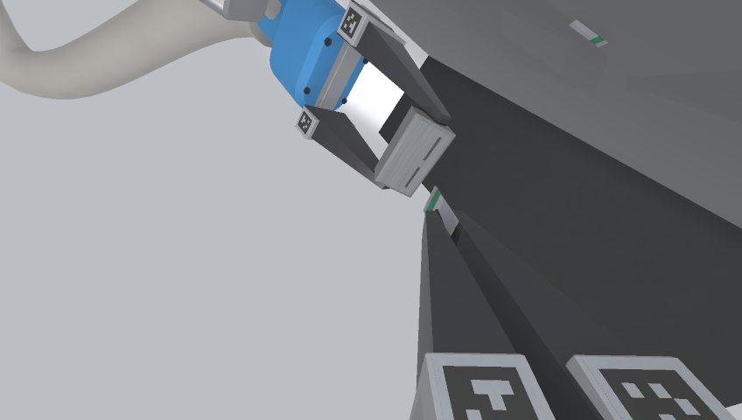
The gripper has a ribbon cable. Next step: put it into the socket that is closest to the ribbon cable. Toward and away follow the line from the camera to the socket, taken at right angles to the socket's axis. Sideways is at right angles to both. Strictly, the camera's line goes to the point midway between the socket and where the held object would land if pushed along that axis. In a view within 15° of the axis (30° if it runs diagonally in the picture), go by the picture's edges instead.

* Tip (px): (429, 198)
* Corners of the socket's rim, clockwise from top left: (418, 167), (420, 168), (406, 187), (404, 186)
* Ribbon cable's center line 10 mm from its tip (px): (434, 207)
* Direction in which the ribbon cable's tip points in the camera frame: [0.00, -0.49, 0.87]
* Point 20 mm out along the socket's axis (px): (417, 194)
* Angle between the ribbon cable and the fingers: 6 degrees
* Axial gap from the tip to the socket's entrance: 26.7 mm
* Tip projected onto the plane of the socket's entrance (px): (420, 174)
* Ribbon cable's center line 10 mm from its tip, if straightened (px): (433, 209)
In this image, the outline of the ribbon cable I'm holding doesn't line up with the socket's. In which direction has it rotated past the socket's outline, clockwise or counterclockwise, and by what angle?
Counterclockwise, 10°.
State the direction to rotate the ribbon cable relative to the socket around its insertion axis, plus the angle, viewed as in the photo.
clockwise, 10°
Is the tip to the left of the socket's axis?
No
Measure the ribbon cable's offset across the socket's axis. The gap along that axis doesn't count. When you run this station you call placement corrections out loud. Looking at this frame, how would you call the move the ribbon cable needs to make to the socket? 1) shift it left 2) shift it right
1
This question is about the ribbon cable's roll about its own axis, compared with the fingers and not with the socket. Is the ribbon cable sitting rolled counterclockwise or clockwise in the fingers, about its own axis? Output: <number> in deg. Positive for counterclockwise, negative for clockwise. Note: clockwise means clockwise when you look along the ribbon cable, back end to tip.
-18
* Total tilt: 6 degrees
